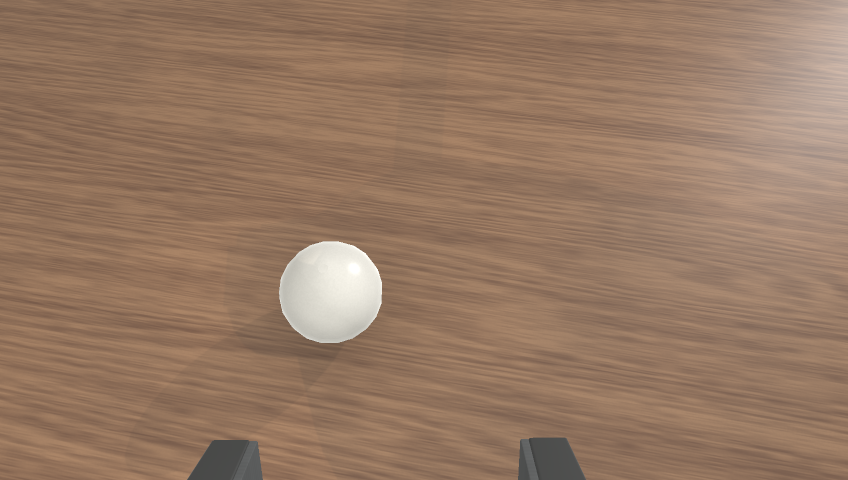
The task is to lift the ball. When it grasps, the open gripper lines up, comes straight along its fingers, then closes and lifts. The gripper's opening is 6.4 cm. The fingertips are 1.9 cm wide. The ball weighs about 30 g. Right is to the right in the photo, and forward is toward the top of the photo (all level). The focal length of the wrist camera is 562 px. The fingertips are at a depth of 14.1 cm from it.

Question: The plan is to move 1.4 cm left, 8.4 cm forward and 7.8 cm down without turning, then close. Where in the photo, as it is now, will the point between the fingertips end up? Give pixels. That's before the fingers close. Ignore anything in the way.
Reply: (374, 294)

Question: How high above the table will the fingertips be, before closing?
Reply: 2.6 cm

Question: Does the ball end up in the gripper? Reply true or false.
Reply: false
